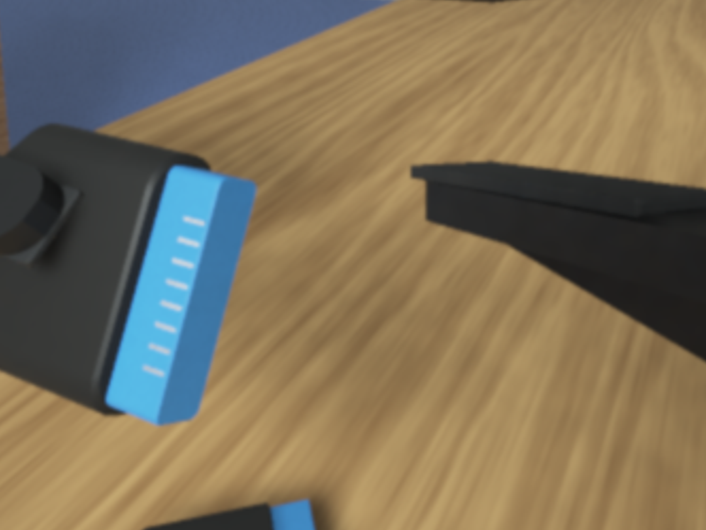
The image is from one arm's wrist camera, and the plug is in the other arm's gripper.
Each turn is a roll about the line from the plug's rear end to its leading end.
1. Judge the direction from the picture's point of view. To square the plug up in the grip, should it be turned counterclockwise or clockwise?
Clockwise
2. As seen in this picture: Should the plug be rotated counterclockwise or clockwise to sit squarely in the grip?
Clockwise
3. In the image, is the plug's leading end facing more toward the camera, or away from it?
Toward
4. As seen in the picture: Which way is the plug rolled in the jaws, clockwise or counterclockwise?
Counterclockwise
